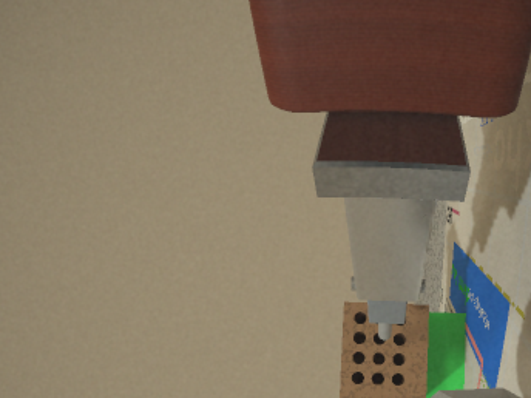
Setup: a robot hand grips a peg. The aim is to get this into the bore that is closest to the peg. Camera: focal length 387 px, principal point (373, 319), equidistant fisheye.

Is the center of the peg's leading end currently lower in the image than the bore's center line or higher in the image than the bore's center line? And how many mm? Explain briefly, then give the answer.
Tip at (384, 334), bore at (379, 338)
Gap along the axis ≈ 15.8 mm
Pushed straight in, it lands at (384, 336)
Its miss has a component of 2.0 px up in the image
Scale that way ≈ 1.77 px/mm
Offset = 2.0 / 1.77 = 1.1 mm
=> 1.1 mm higher

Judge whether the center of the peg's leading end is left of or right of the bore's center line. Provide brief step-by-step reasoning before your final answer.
Tip at (384, 334), bore at (379, 338)
Gap along the axis ≈ 15.8 mm
Pushed straight in, it lands at (384, 336)
Its miss has a component of 5.3 px right
Scale that way ≈ 1.78 px/mm
Offset = 5.3 / 1.78 = 3.0 mm
=> right

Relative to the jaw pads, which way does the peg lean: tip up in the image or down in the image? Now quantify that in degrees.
0°

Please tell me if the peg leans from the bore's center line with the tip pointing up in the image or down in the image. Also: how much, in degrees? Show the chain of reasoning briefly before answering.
Tip at (384, 334)
10 mm back along its center line: (385, 325)
If it were straight, that would be at (385, 332)
The difference has a component of 7.3 px up in the image
At about 2.0 px/mm, that's 7.3 / 2.0 = 3.6 mm
Its back end leans asin(3.6 / 10) = 21° that way, so its tip points down in the image
=> 21° down

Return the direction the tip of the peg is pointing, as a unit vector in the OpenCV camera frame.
[0.01, 0.48, 0.88]

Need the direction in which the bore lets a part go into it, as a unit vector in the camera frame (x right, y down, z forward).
[0.02, 0.12, 0.99]

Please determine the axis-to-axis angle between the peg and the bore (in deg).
21
